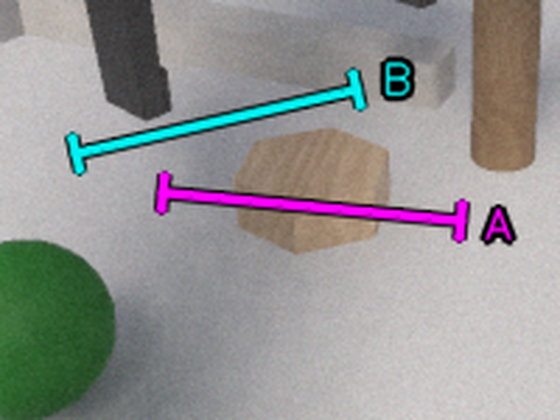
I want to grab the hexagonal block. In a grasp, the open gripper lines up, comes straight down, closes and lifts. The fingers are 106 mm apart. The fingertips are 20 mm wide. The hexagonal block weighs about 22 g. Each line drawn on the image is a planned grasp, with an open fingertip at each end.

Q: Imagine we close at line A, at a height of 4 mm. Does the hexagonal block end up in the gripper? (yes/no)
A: yes
